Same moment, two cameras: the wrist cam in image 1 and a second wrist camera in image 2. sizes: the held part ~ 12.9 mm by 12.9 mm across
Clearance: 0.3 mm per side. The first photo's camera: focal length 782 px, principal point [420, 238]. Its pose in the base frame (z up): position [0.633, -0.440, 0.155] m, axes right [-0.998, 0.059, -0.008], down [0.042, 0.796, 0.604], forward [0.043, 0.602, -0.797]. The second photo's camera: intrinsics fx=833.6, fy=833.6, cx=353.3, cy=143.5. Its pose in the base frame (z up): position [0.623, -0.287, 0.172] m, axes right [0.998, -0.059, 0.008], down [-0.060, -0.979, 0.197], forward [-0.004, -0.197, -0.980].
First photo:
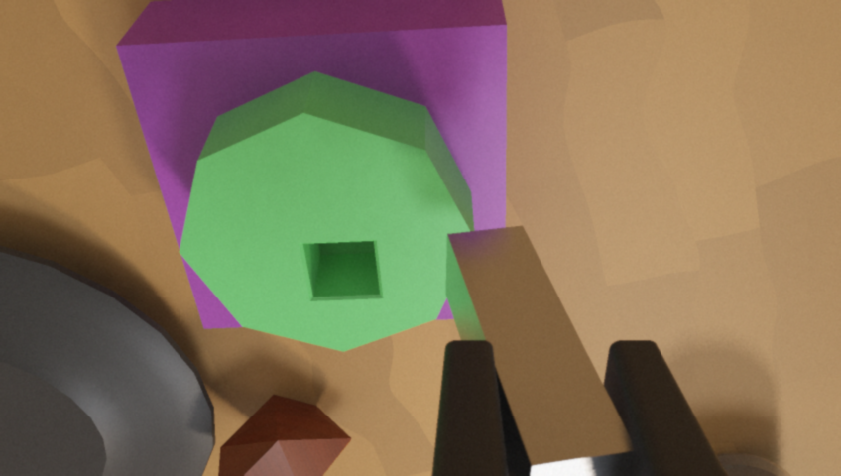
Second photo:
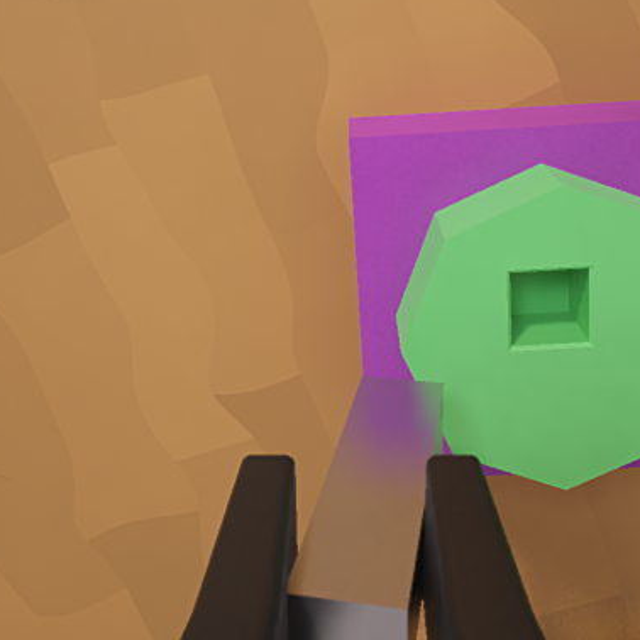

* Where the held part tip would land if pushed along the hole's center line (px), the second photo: [397, 379]
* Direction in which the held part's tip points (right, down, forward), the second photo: [0.18, -0.21, 0.96]
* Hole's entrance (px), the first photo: [342, 271]
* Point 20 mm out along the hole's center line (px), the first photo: [332, 345]

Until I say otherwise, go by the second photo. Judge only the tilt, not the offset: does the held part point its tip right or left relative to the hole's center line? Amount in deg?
11° right
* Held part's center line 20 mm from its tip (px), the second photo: [383, 493]
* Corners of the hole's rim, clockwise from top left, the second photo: [510, 274], [589, 269], [590, 343], [512, 348]
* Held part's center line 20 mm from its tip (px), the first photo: [516, 340]
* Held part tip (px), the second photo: [402, 416]

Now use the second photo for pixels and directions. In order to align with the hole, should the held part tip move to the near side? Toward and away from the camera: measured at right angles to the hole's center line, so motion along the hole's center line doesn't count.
Yes

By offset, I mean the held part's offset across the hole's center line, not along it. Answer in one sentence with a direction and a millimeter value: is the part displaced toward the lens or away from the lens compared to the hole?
It is displaced 4 mm away from the lens.
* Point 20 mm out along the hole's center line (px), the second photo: [583, 362]
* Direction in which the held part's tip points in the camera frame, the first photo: [-0.18, -0.58, 0.79]
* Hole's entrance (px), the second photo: [550, 309]

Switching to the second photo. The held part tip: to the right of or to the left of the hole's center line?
Left

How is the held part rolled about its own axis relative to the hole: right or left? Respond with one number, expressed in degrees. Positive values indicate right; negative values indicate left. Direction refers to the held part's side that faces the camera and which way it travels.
3

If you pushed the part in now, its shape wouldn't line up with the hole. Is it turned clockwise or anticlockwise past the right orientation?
It's turned clockwise past it.
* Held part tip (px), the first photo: [483, 260]
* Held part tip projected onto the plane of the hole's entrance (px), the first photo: [479, 218]

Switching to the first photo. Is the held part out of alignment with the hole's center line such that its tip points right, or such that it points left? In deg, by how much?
11° left

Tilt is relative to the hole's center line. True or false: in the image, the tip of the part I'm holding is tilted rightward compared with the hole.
False

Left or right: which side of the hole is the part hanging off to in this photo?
right
